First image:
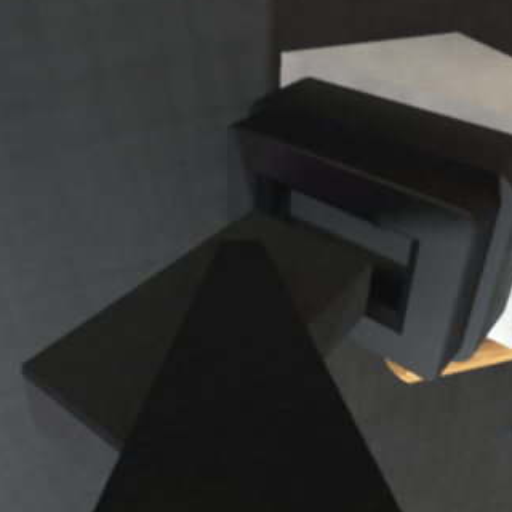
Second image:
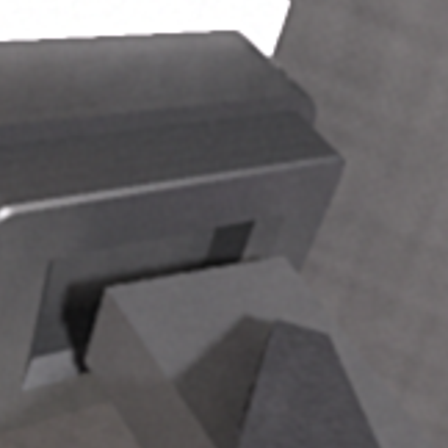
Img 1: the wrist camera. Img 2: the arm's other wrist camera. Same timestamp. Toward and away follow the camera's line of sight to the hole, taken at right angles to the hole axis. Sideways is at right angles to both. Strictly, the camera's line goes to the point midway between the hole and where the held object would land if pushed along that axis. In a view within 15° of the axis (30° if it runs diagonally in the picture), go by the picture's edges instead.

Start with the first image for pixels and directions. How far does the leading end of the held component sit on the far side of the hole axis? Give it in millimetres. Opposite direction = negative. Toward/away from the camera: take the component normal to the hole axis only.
1.8
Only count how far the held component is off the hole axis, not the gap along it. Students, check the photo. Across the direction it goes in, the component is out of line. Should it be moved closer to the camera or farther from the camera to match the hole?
Closer
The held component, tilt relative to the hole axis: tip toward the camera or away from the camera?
Away
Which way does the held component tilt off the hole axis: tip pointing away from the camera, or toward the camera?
Away
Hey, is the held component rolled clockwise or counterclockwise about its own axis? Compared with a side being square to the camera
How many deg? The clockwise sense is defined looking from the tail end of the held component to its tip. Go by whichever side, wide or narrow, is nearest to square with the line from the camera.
34 degrees counterclockwise
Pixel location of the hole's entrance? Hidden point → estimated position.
(325, 250)
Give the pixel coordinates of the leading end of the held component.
(308, 258)
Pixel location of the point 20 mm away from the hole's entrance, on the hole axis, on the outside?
(241, 318)
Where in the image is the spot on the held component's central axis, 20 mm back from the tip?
(227, 328)
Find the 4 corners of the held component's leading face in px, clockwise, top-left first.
(257, 212), (371, 260), (363, 308), (255, 257)
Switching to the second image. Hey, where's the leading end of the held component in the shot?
(184, 303)
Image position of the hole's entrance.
(157, 299)
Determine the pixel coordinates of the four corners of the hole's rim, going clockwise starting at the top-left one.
(64, 272), (267, 230), (232, 321), (41, 373)
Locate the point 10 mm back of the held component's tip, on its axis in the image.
(233, 372)
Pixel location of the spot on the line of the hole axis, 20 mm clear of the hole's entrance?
(267, 435)
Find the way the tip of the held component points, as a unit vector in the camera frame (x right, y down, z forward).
[-0.55, -0.74, 0.39]
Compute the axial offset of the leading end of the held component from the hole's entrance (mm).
2.3
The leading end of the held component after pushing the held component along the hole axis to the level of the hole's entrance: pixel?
(172, 289)
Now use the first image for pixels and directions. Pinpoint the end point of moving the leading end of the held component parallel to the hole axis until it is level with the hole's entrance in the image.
(317, 252)
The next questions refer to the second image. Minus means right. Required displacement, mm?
1.9 mm
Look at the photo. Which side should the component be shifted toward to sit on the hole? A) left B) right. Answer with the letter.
A
